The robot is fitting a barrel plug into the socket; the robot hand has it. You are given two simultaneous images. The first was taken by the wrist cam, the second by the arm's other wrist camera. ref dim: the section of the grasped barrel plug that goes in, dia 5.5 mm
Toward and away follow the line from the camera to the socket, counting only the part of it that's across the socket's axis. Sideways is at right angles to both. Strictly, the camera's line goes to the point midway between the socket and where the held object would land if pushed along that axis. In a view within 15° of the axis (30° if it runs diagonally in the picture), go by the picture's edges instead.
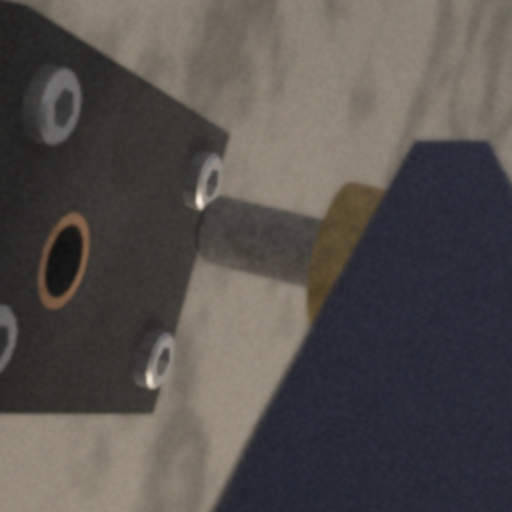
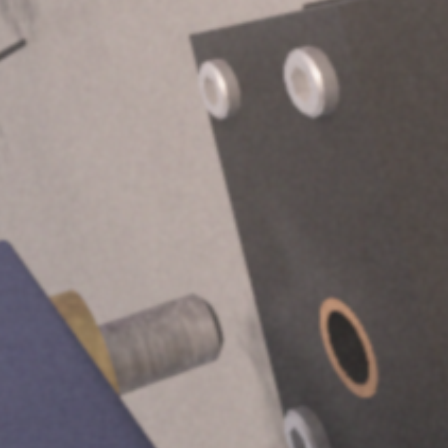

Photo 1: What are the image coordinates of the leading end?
(205, 227)

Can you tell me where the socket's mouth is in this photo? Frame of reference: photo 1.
(64, 261)

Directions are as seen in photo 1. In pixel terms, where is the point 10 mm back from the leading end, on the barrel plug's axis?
(324, 255)

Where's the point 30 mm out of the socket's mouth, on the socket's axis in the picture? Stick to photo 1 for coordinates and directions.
(435, 360)

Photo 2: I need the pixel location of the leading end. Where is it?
(212, 323)

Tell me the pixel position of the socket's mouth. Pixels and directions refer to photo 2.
(347, 347)

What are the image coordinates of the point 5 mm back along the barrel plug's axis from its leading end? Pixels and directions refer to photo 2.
(159, 342)

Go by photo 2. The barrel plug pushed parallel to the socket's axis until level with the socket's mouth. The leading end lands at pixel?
(303, 294)

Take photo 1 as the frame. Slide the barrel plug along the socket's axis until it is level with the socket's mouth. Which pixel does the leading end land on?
(100, 200)

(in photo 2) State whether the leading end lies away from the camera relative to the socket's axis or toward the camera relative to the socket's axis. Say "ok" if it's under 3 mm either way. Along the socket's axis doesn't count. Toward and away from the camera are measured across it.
away

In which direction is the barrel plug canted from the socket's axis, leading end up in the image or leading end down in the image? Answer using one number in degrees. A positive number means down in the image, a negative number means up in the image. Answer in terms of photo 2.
-1.7

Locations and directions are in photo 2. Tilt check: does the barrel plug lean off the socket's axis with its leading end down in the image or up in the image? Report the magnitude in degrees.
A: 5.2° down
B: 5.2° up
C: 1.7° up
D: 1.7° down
C

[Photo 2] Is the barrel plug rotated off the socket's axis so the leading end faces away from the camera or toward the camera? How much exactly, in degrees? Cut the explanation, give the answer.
toward, 1.4°

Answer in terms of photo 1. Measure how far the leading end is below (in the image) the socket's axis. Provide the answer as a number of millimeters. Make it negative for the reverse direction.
-5.3

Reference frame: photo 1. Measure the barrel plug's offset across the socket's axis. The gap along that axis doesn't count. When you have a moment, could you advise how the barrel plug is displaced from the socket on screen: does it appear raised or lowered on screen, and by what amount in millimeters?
Raised, 5.3 mm
